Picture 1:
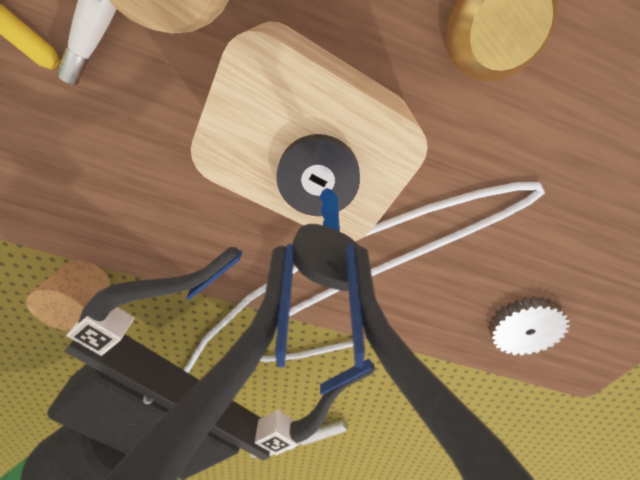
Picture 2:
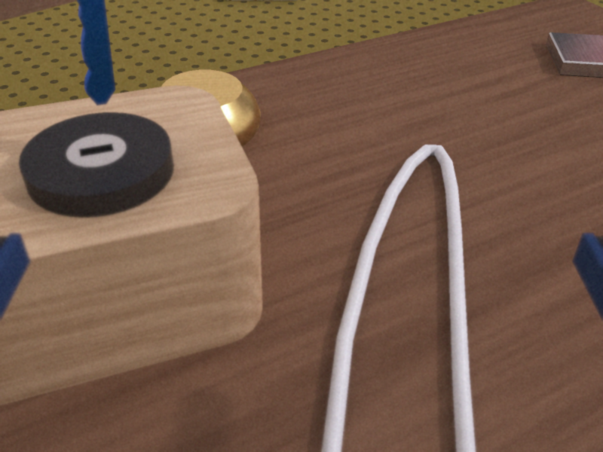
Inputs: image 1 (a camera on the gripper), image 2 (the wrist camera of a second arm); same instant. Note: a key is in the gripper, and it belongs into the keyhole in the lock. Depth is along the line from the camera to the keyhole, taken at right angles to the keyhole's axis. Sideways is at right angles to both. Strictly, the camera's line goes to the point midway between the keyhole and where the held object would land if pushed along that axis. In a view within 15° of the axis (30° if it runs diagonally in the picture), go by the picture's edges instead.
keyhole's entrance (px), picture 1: [318, 180]
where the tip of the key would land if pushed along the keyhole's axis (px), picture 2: [109, 141]
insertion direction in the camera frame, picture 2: [-0.02, 0.75, 0.66]
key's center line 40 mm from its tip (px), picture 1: [330, 272]
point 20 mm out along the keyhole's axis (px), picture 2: [75, 62]
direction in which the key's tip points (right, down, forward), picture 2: [-0.09, 0.74, 0.67]
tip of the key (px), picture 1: [327, 191]
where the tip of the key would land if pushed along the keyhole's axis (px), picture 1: [328, 179]
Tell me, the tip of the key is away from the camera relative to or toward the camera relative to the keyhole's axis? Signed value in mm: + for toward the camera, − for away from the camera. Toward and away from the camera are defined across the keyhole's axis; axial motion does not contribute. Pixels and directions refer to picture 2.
-2
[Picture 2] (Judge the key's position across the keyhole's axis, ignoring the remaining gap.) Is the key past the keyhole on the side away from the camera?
Yes
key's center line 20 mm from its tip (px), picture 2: [87, 6]
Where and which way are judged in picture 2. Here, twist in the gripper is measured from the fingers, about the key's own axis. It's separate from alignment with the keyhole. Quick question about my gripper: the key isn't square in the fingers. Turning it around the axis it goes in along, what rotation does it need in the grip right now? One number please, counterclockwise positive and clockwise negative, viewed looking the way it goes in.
24°
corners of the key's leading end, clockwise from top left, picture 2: [94, 99], [104, 98], [106, 104], [97, 105]
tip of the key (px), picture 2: [100, 101]
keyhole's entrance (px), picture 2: [96, 150]
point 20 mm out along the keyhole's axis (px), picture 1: [315, 207]
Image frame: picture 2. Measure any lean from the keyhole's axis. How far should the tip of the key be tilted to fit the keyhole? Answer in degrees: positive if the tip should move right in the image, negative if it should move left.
+4°
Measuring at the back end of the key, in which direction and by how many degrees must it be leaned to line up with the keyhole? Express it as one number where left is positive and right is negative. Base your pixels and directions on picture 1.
+2°
